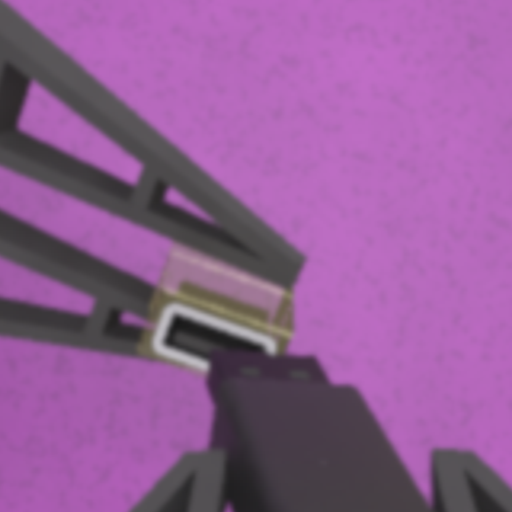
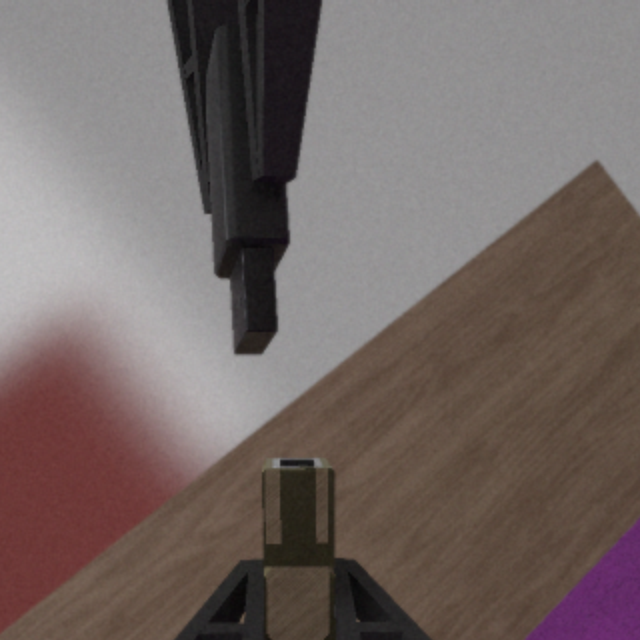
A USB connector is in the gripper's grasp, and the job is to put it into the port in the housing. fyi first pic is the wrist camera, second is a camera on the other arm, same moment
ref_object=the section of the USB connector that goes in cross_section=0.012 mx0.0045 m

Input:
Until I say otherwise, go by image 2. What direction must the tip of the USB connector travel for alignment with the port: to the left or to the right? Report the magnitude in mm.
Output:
Right, 5.7 mm
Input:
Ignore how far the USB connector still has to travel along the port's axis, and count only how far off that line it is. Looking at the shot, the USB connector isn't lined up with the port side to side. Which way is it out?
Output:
Left
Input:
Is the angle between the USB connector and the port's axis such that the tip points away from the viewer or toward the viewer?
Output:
Toward
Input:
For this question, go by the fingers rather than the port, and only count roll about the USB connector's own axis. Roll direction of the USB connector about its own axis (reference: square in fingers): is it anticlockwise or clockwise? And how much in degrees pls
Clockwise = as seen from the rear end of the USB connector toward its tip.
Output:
Clockwise, 10.0°
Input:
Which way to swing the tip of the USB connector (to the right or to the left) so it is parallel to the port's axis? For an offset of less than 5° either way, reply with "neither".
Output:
neither
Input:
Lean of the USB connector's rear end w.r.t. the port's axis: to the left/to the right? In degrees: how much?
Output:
Left, 2.4°
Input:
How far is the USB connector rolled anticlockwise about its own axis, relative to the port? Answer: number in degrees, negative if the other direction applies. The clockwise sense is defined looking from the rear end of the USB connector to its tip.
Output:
12.0
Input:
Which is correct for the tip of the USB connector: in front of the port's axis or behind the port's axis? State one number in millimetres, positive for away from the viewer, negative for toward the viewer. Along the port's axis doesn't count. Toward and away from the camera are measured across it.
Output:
4.4
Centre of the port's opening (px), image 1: (214, 345)
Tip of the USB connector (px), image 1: (261, 370)
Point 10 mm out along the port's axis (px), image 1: (209, 377)
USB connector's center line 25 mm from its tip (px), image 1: (314, 481)
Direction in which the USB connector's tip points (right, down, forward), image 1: [-0.20, -0.39, 0.90]
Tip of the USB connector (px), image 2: (255, 343)
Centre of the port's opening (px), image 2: (297, 462)
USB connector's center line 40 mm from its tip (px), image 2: (240, 78)
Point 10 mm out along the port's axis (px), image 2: (296, 390)
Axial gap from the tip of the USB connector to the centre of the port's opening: 16.7 mm
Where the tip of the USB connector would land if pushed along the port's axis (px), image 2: (257, 460)
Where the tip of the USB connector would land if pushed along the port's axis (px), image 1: (264, 316)
